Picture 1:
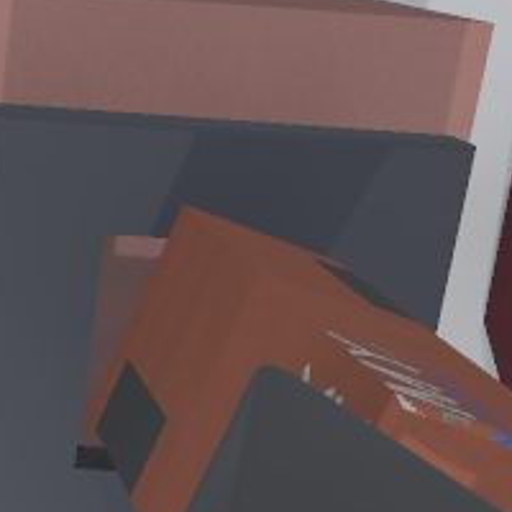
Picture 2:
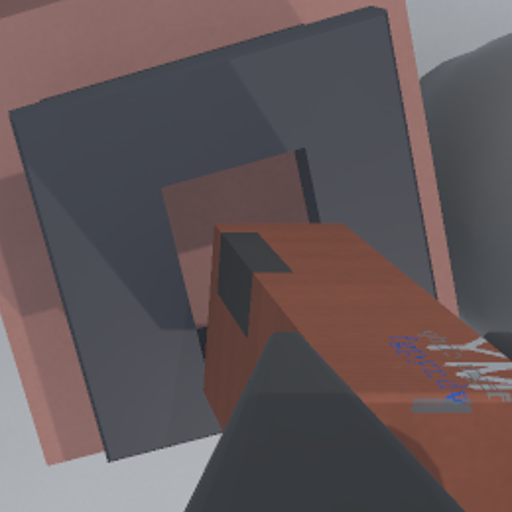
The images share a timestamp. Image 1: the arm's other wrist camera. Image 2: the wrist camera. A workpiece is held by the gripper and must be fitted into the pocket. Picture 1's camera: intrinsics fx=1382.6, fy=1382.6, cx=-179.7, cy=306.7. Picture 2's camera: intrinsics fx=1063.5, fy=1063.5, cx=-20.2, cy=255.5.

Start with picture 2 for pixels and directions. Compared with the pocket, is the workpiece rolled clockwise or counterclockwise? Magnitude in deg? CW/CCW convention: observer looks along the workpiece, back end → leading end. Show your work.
Across its leading end, its midline runs from (212, 307) to (328, 307)
Matched to the pocket, that would run from (213, 322) to (327, 292)
So it's rolled about 16° clockwise
Answer: 16° clockwise
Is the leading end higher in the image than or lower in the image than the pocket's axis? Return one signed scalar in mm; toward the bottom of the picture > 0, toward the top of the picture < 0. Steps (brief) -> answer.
Leading end at (270, 307), pocket at (253, 258)
Gap along the axis ≈ 4.9 mm
Pushed straight in, it lands at (258, 291)
Its miss has a component of 33.2 px toward the bottom of the picture
Scale that way ≈ 9.18 px/mm
Offset = 33.2 / 9.18 = 3.6 mm
Answer: 3.6
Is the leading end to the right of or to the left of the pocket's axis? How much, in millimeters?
0.8 mm right
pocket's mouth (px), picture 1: (181, 360)
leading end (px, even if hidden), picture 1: (208, 336)
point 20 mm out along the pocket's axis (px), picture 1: (257, 460)
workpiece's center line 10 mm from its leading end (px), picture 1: (246, 382)
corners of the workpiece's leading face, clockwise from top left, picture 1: (185, 210), (325, 263), (229, 455), (94, 407)
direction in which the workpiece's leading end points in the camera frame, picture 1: [0.00, -0.29, 0.96]
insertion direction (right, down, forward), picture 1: [0.00, -0.30, 0.96]
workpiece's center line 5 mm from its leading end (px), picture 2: (283, 325)
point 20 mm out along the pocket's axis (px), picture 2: (309, 328)
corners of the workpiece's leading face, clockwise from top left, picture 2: (217, 227), (336, 227), (320, 384), (207, 384)
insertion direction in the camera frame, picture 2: [0.00, -0.30, 0.96]
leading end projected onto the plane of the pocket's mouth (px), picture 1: (191, 317)
